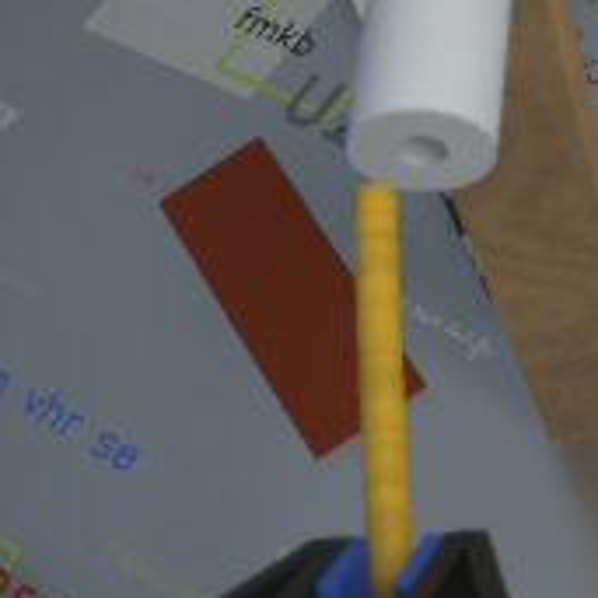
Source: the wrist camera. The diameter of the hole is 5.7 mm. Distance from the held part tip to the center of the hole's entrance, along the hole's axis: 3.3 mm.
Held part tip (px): [374, 191]
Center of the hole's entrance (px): [420, 151]
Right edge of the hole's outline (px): [448, 153]
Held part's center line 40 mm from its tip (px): [390, 555]
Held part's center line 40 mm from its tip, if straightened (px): [342, 547]
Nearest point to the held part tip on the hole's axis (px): [418, 178]
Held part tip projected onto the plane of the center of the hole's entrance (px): [378, 165]
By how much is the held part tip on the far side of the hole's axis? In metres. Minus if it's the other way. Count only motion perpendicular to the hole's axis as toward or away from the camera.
0.0033
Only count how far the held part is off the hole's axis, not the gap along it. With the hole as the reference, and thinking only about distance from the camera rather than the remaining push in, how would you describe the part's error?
Further from the camera than the target
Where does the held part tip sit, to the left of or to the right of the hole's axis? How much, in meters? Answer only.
Left, 0.0043 m
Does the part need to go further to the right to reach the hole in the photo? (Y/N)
Y
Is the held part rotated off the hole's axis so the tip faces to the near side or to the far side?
Near side
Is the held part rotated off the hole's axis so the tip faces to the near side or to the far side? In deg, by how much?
Near side, 4 deg
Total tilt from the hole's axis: 8 deg
